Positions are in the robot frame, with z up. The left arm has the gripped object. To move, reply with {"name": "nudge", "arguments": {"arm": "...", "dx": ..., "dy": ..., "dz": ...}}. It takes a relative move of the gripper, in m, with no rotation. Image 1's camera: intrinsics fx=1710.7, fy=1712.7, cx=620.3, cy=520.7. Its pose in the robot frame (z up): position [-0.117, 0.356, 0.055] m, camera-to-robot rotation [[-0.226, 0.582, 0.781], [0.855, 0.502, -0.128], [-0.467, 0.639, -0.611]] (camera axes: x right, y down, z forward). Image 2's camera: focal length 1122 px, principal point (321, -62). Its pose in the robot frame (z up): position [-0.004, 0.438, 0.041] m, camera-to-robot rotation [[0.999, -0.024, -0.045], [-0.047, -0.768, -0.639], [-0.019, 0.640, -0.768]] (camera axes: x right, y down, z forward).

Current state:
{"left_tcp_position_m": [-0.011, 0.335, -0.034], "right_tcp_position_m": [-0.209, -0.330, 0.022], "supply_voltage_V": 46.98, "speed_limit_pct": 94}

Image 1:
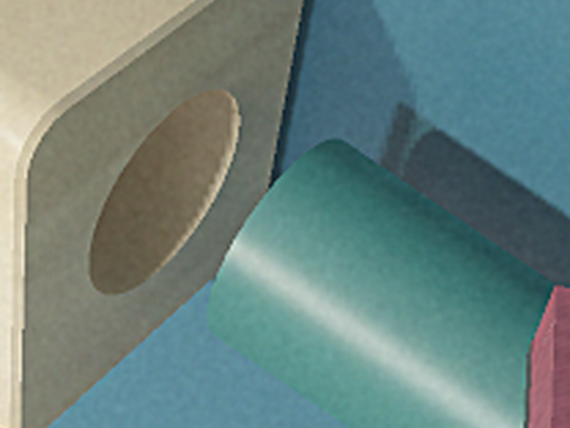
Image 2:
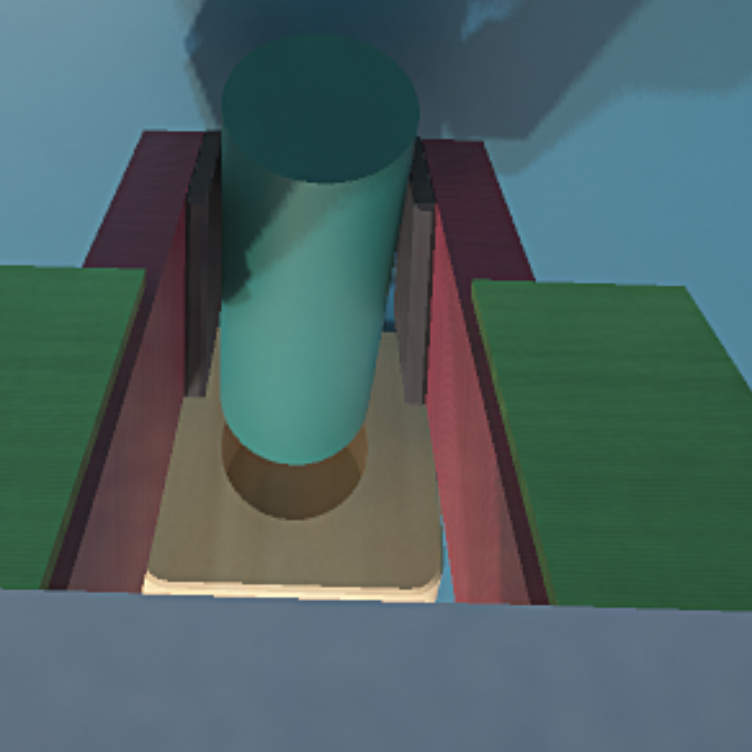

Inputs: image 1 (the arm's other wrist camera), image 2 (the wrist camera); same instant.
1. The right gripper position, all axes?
[-0.209, -0.330, 0.022]
